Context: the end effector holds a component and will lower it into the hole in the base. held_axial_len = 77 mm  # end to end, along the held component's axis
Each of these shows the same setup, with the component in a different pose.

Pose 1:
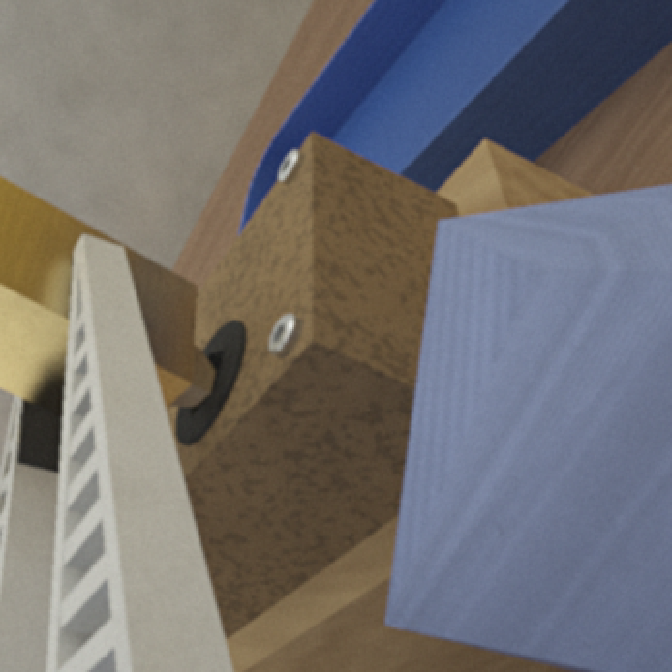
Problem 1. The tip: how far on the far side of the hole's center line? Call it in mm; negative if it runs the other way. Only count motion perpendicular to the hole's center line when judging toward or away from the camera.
-4.2
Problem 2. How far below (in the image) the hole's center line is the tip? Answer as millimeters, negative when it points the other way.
1.1
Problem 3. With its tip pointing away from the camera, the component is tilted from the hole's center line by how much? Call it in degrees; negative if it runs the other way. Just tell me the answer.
8
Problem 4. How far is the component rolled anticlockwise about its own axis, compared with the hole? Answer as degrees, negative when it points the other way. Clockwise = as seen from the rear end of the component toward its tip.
1
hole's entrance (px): (205, 380)
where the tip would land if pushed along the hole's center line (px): (209, 389)

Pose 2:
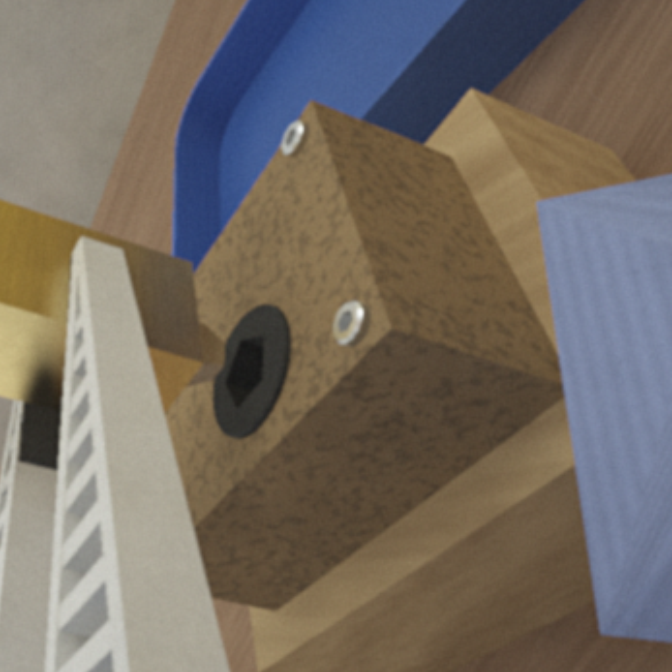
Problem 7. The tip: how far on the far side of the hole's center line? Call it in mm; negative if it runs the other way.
0.0
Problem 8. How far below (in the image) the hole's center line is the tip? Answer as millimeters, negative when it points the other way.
0.0
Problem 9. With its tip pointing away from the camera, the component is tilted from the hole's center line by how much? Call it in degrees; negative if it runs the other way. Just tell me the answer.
0
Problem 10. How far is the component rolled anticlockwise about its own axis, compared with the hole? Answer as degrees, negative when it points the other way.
0
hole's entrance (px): (245, 369)
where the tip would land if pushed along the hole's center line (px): (245, 369)

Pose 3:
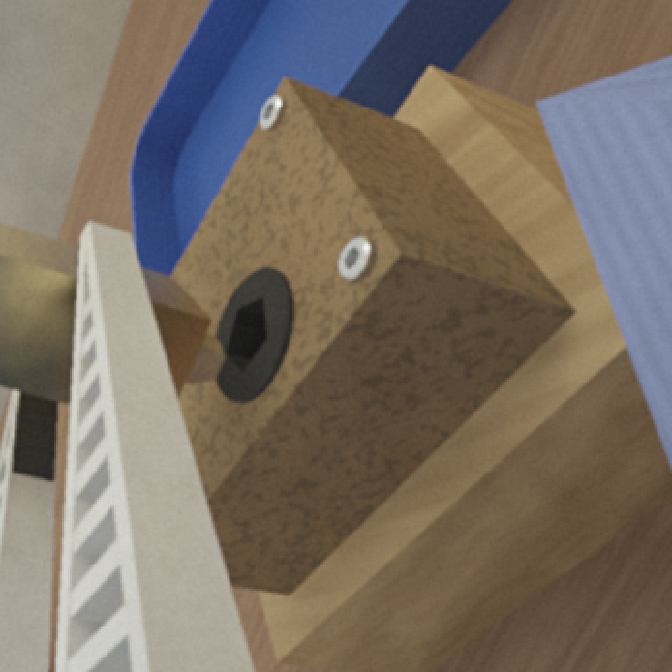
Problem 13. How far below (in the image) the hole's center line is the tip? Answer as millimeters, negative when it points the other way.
6.2
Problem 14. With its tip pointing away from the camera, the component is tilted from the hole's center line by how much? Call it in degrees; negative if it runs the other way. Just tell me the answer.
-2
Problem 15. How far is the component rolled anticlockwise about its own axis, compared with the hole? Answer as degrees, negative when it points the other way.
20
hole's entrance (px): (246, 333)
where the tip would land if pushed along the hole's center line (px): (237, 368)

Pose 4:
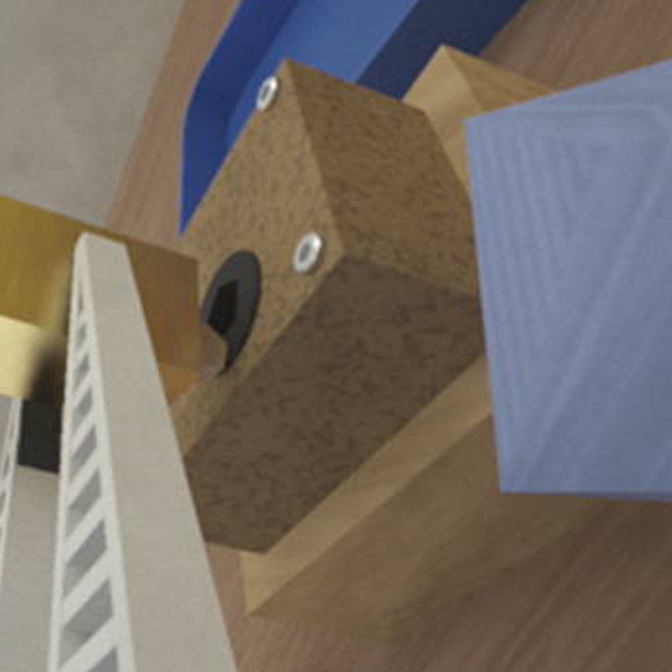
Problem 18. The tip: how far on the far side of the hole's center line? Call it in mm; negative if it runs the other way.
-9.1
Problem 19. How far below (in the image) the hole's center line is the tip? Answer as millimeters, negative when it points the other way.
8.2
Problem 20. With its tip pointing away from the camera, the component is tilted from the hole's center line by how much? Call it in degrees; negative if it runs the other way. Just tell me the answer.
2
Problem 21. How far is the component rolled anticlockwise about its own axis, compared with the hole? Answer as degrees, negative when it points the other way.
-8
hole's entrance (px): (222, 312)
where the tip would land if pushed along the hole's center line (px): (228, 362)

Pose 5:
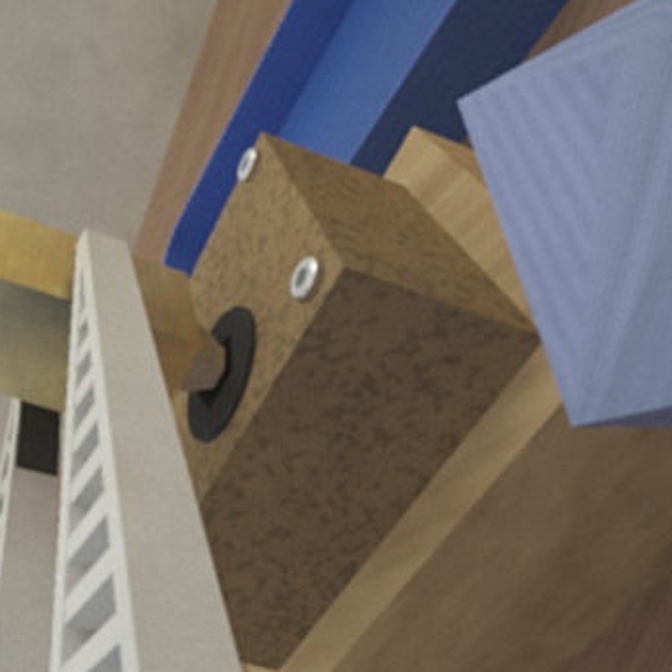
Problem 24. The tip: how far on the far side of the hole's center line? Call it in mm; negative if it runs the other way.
-0.4
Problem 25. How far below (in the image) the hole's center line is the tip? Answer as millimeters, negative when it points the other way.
-0.7
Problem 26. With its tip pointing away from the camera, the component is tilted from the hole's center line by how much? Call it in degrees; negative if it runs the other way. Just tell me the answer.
0
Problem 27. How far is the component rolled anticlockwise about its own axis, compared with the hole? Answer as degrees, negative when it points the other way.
0
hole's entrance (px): (215, 372)
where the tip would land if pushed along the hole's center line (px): (217, 368)

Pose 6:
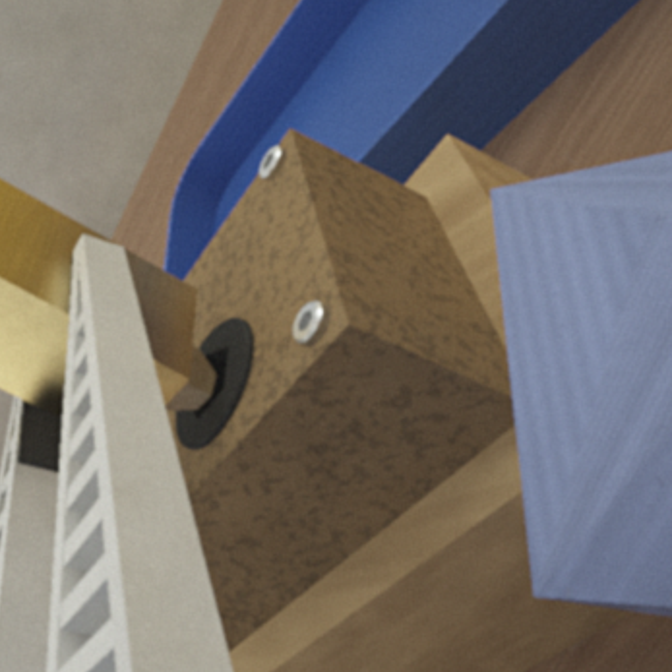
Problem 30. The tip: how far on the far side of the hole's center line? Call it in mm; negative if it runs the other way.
-1.2
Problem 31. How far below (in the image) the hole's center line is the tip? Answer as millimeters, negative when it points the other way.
1.8
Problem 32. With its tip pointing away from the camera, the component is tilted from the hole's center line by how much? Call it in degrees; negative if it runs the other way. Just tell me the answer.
-2
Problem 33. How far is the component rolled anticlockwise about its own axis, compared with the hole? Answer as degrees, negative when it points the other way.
-2
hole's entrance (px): (208, 381)
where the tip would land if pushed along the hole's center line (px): (206, 391)

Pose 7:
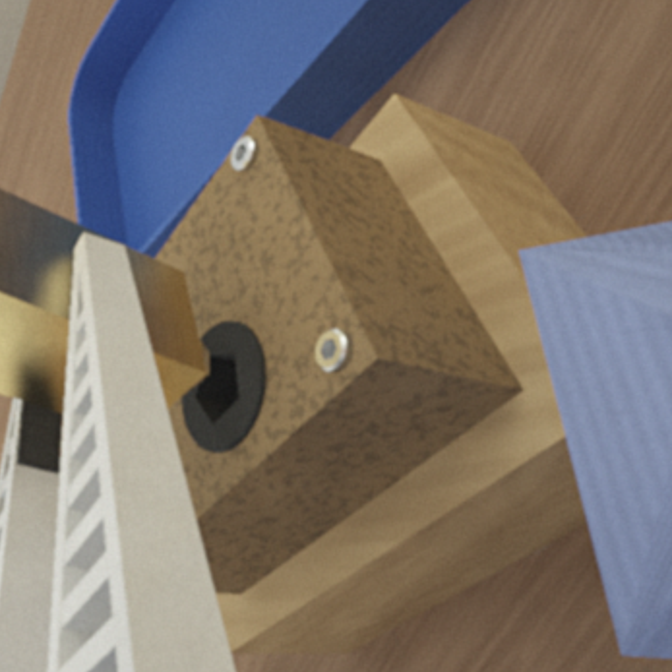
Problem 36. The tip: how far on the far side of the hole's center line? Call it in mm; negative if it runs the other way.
0.5
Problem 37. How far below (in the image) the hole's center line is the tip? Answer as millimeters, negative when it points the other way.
-2.3
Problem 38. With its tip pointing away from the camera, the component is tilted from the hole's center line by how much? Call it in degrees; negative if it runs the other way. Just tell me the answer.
2
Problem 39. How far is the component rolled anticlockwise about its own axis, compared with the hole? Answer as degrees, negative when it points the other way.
0
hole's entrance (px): (217, 385)
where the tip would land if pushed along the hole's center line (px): (218, 372)

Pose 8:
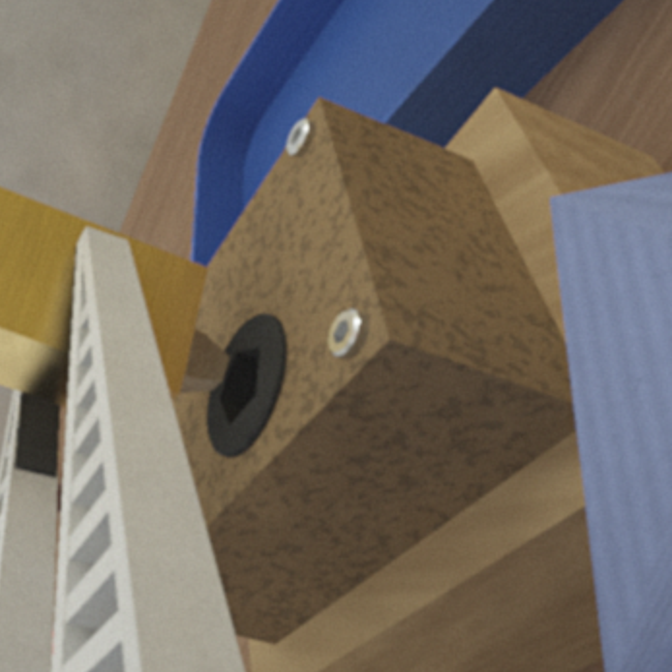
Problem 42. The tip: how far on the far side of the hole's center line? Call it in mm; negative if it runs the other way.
4.4
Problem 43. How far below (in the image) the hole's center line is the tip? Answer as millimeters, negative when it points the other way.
-1.0
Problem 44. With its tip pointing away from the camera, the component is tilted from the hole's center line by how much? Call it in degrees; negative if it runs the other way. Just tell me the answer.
-5
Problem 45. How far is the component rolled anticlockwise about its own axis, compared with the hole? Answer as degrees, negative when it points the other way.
-18
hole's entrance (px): (239, 383)
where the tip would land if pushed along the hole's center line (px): (231, 374)
